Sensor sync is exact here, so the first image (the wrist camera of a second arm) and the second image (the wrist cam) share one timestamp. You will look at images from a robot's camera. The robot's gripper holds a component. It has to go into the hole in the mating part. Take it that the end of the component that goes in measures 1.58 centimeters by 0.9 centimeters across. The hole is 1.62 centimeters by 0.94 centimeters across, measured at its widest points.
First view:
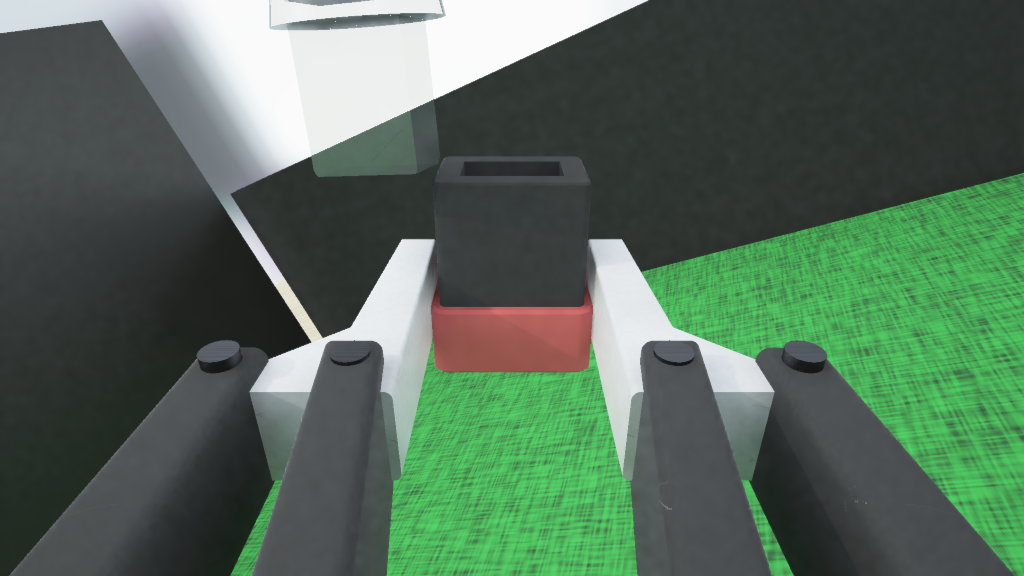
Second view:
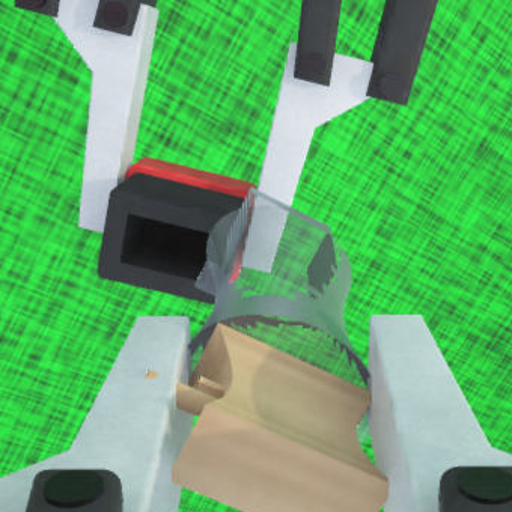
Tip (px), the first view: (379, 170)
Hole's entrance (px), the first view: (511, 168)
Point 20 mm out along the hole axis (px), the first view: (511, 34)
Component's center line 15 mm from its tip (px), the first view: (363, 60)
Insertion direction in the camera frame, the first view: [0.00, 0.90, 0.43]
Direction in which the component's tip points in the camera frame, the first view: [0.07, 0.93, 0.35]
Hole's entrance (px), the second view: (166, 248)
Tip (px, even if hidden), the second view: (279, 227)
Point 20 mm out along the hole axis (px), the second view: (146, 275)
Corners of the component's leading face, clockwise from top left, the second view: (252, 187), (327, 225), (305, 265), (231, 229)
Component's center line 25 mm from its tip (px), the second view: (279, 276)
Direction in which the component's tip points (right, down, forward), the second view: [-0.01, -0.45, 0.89]
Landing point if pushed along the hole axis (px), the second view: (280, 225)
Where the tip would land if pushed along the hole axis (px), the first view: (380, 184)

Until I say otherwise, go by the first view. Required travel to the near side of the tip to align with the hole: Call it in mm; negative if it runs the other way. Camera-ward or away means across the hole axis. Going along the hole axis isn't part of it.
-7.1

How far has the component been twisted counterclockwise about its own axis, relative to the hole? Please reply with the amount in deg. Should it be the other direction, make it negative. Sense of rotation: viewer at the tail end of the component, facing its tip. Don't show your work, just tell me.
-14

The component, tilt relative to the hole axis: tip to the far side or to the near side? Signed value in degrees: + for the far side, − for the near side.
-6

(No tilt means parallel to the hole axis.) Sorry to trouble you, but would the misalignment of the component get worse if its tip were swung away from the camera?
No

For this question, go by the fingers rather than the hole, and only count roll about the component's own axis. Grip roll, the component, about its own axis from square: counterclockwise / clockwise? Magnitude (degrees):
Clockwise, 27°

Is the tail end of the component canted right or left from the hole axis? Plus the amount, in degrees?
Left, 3°

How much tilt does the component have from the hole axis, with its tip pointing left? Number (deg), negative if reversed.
-3

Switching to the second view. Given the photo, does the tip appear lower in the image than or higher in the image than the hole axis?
Higher
